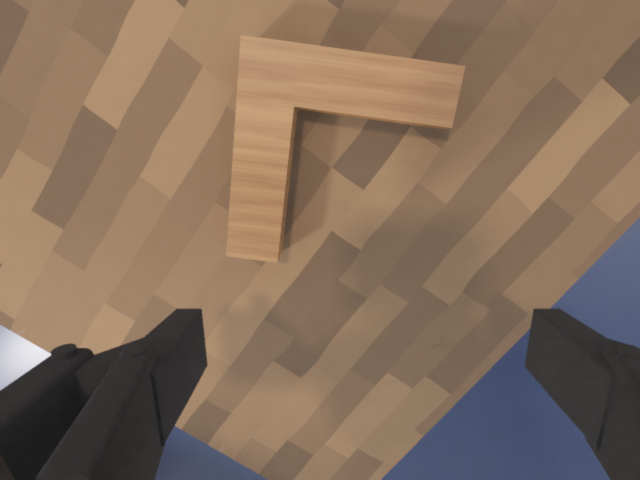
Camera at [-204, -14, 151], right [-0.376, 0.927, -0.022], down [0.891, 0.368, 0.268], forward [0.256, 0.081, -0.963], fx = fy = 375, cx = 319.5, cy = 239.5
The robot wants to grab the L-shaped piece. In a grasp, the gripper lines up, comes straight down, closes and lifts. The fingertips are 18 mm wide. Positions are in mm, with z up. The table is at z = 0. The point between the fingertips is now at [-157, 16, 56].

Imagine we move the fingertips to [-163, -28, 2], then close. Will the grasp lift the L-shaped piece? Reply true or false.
true

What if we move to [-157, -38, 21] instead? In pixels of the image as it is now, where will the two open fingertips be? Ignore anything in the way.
[93, 236] and [344, 235]

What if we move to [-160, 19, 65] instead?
[207, 351] and [561, 352]

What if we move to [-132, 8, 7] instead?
[204, 320] and [419, 320]
